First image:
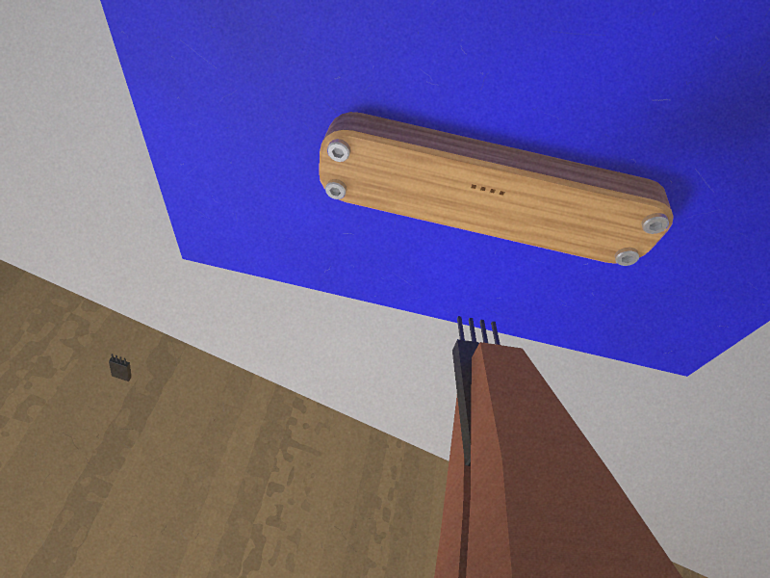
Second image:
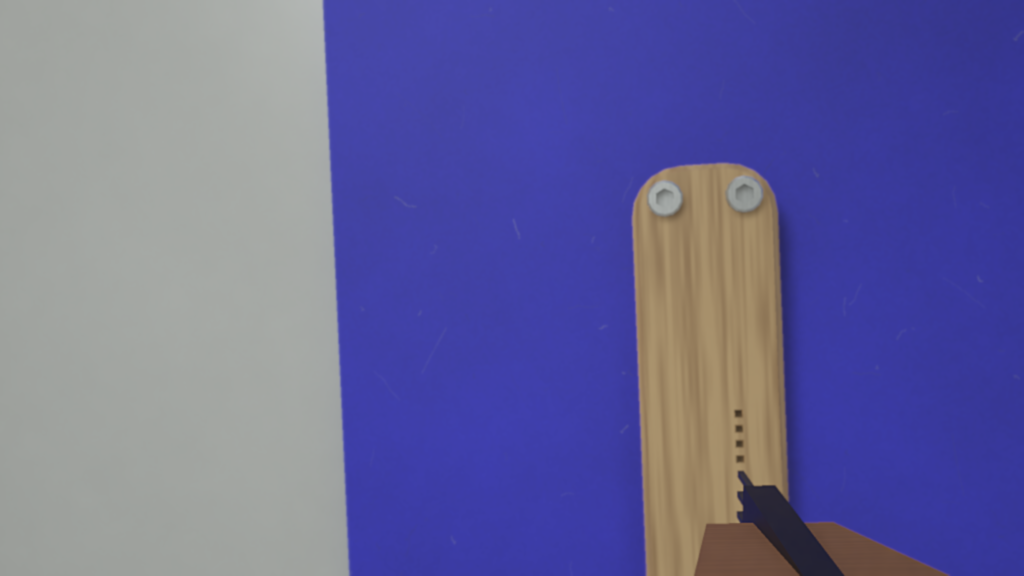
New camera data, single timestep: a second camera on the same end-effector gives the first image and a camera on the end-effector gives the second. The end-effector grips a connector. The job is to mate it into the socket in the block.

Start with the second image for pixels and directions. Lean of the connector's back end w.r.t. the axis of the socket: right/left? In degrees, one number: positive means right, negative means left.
8.8

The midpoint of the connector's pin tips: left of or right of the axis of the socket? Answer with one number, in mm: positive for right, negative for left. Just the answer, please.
-3.8

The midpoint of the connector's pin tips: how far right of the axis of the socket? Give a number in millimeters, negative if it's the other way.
-3.8

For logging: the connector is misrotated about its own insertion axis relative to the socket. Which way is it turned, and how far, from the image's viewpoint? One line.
clockwise 2.1 degrees

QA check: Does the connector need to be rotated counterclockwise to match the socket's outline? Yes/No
Yes

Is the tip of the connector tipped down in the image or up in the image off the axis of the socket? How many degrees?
up, 7.4°

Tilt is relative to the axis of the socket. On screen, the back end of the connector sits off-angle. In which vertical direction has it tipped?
Down
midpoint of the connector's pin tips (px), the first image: [476, 319]
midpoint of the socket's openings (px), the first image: [487, 190]
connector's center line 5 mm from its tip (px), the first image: [479, 337]
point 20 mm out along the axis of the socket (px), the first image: [484, 243]
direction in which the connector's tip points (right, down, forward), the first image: [0.03, -0.69, 0.72]
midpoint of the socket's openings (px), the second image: [739, 436]
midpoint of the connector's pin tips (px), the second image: [739, 503]
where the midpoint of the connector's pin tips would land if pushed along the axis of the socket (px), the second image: [716, 437]
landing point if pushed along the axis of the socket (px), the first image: [483, 201]
